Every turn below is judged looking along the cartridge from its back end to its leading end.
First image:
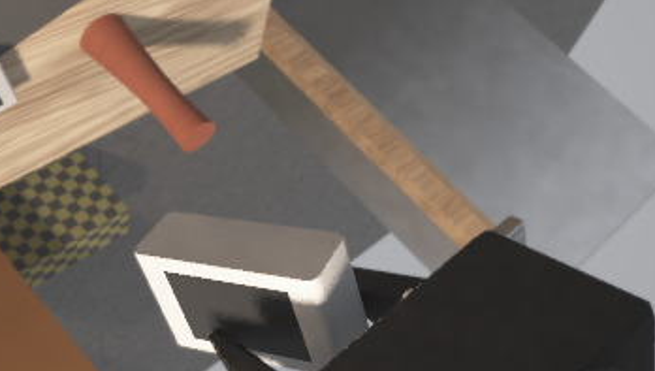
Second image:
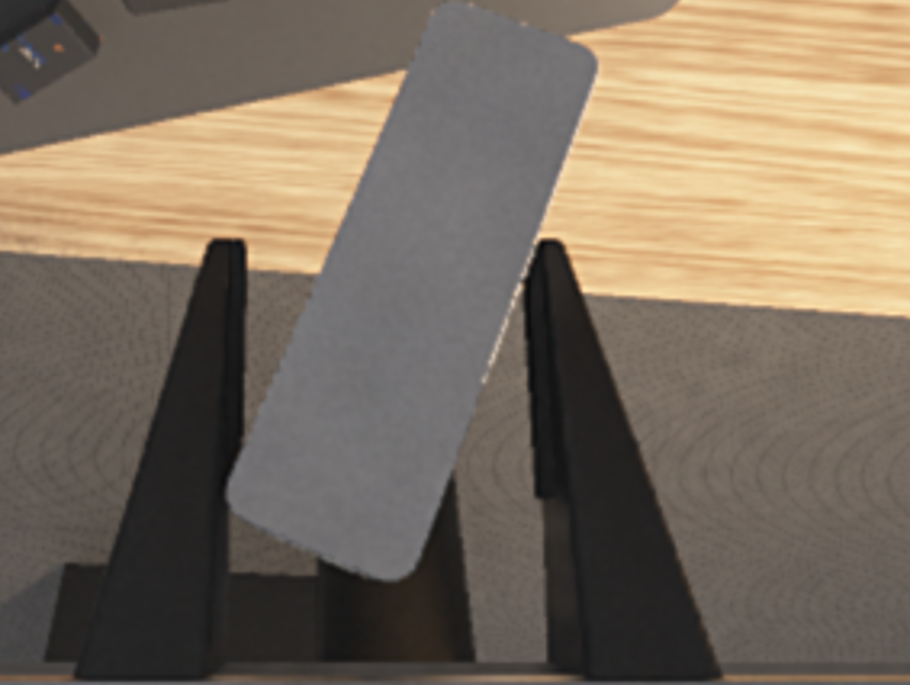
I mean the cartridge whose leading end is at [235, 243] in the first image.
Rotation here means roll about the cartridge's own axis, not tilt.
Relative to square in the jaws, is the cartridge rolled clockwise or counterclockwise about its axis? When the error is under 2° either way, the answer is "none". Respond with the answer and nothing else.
Clockwise

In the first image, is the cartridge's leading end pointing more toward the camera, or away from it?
Toward

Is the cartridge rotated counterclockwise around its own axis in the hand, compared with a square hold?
No
